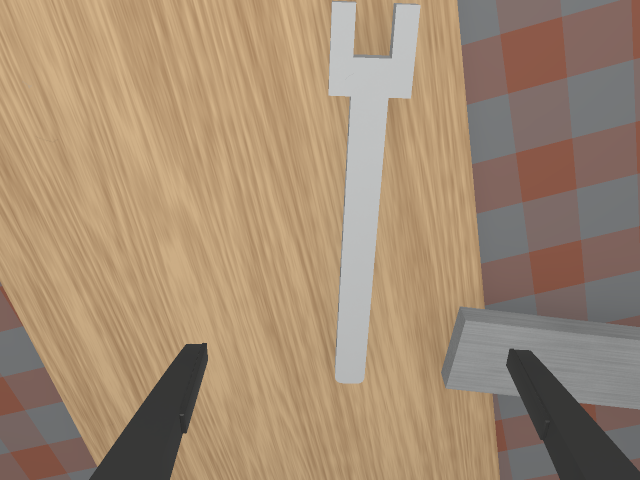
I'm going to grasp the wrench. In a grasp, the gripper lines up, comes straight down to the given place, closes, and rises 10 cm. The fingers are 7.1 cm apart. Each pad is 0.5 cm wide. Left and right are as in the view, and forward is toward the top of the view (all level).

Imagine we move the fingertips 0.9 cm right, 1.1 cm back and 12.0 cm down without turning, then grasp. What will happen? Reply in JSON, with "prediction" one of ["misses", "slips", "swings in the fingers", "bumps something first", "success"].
{"prediction": "misses"}

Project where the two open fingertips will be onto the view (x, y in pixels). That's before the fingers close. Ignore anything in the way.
(282, 203) and (444, 206)

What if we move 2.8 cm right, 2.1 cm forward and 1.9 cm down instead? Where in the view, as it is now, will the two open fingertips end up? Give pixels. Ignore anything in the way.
(324, 236) and (608, 241)

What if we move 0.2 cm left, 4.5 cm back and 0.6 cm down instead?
(219, 466) and (471, 470)
